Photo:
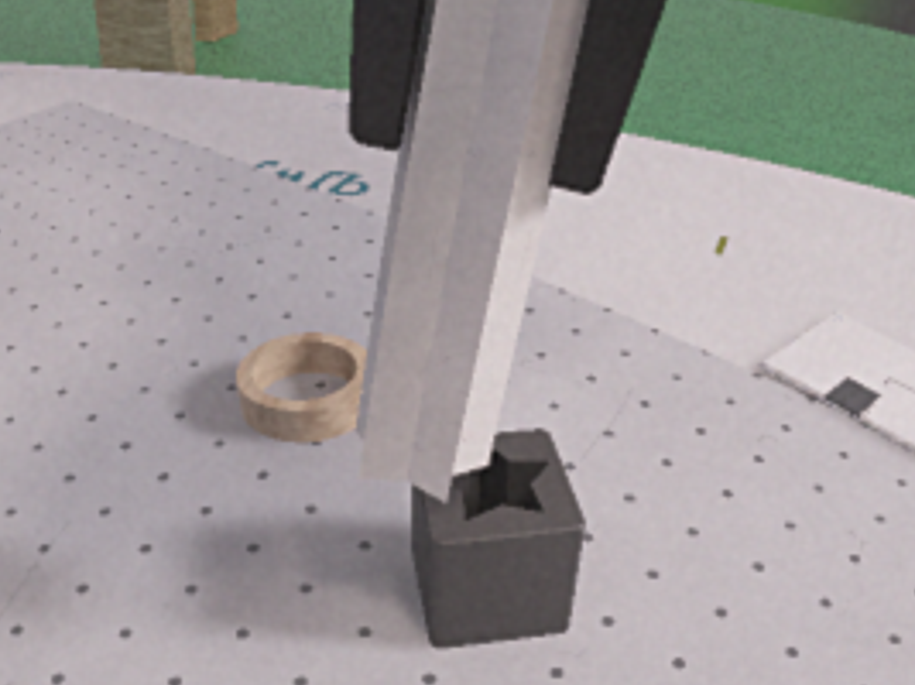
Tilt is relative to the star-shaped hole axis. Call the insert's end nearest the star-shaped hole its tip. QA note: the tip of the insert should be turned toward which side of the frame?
Right

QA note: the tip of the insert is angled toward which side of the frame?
Left

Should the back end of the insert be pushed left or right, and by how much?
Left, 9°

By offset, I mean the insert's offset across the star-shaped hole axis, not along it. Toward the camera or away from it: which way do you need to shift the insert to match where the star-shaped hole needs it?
Away

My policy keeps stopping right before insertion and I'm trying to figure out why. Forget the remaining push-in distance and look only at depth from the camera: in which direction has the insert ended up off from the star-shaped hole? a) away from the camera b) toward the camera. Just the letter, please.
b

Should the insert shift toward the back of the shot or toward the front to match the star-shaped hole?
Toward the back

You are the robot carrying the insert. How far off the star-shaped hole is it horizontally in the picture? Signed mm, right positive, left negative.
-11 mm

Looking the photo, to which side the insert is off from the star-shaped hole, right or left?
Left

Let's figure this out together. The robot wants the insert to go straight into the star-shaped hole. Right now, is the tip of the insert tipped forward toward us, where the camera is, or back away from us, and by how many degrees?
Forward toward us, 7 degrees.

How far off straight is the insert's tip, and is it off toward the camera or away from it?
7°, toward the camera

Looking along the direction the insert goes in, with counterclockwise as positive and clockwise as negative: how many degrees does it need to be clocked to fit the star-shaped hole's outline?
21°

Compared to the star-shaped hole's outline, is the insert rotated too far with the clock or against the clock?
with
